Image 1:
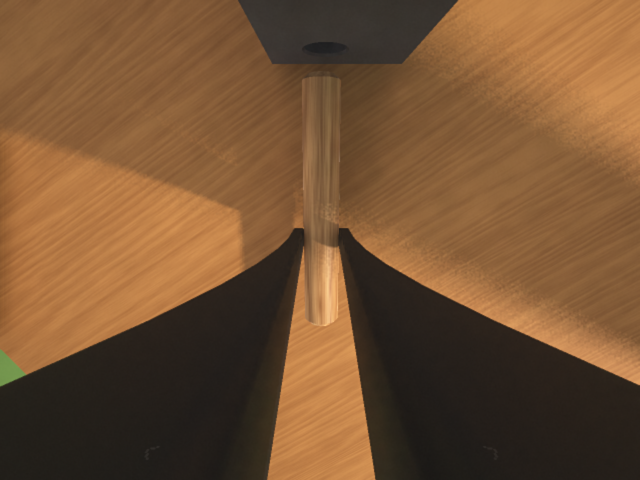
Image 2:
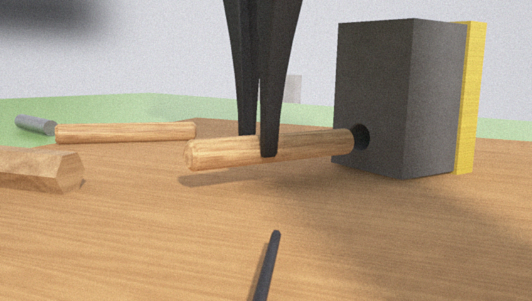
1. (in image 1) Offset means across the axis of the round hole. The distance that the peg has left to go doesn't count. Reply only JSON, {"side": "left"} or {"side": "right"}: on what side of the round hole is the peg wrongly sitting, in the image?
{"side": "left"}
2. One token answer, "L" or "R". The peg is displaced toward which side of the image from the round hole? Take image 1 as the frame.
L
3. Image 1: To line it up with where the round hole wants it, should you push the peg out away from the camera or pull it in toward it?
Pull in
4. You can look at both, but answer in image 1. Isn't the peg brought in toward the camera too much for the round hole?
No
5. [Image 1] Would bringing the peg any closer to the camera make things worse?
No
